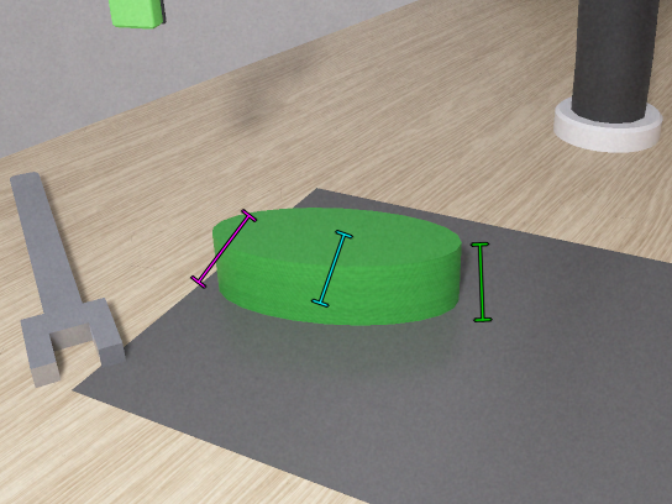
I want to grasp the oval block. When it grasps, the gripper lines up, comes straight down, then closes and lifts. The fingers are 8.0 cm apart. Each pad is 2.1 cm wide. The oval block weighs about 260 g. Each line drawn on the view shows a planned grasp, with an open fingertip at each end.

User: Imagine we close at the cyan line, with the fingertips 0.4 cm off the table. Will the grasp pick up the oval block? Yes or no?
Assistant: No
